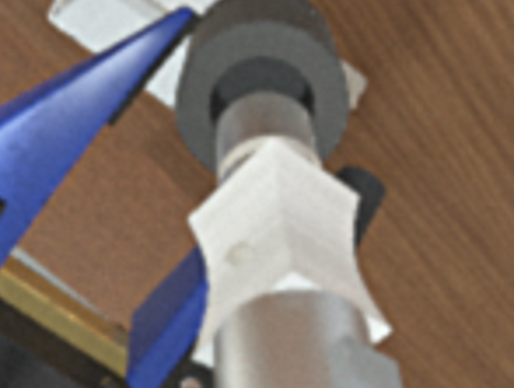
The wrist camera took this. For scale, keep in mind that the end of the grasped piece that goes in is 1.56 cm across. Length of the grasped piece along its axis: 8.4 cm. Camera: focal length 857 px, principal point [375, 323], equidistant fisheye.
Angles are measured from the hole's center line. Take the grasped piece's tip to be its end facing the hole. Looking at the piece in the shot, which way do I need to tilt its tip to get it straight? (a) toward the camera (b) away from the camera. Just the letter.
b
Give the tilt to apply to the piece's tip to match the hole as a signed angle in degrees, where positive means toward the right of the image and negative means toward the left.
+3.3°
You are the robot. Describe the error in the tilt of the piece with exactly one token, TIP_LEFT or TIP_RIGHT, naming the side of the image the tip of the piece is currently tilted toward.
TIP_LEFT
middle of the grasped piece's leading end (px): [263, 130]
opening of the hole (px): [262, 107]
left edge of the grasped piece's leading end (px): [218, 133]
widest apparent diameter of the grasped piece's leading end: 91 px
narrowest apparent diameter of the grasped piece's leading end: 73 px
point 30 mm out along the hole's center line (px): [263, 180]
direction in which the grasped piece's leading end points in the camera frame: [-0.17, -0.74, 0.65]
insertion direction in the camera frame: [-0.12, -0.56, 0.82]
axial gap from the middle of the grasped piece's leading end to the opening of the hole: 5.5 mm
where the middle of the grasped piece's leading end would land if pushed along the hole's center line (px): [263, 119]
